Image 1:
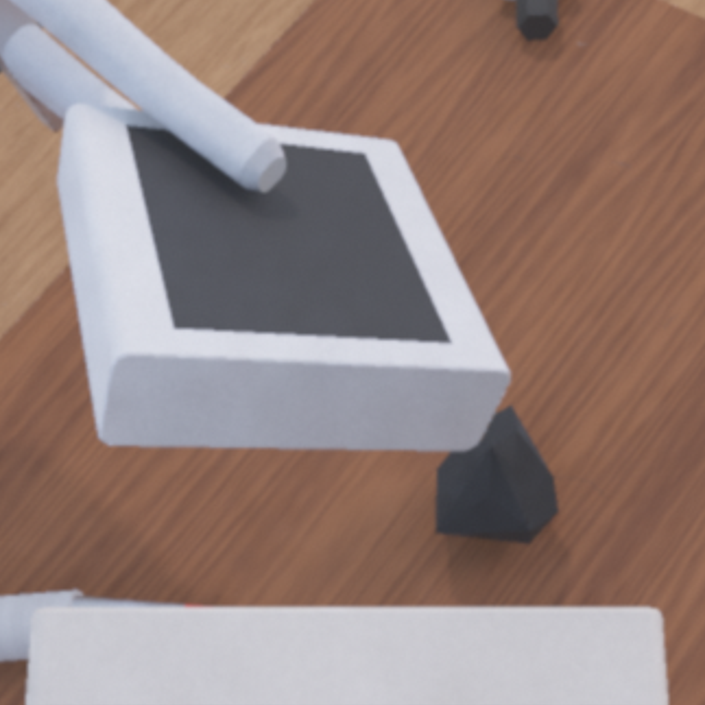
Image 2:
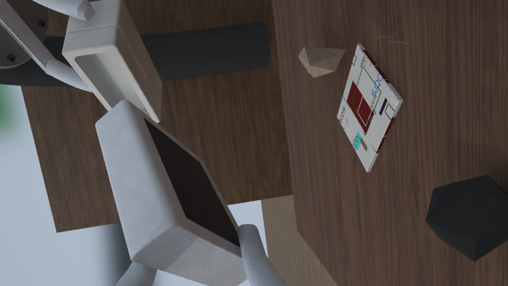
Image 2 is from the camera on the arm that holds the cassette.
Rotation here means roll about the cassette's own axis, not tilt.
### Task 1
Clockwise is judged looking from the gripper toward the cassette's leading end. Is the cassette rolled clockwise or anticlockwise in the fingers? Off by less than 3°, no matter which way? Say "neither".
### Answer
Anticlockwise

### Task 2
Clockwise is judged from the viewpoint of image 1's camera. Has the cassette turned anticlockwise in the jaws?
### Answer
No
